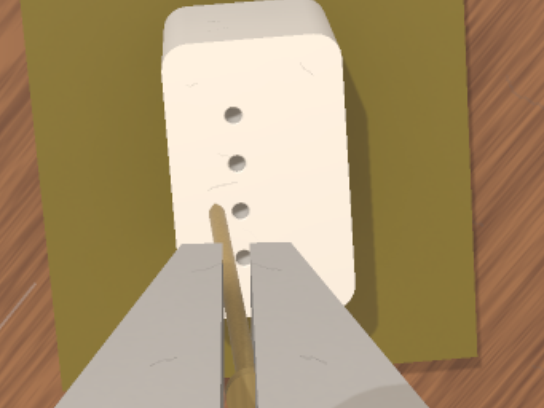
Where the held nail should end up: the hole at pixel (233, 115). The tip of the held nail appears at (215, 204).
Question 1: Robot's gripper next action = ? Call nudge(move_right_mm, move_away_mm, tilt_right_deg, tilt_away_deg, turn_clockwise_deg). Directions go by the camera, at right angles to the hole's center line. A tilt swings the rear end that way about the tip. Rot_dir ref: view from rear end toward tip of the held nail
nudge(3.3, -0.7, -3, 4, 0)
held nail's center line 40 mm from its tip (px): (247, 376)
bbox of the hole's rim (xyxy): [224, 107, 242, 124]
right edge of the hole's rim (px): (242, 115)
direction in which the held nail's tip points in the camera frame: [-0.07, -0.11, 0.99]
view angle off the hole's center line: 21°
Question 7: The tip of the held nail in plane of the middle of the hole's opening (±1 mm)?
no
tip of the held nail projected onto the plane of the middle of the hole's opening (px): (210, 122)
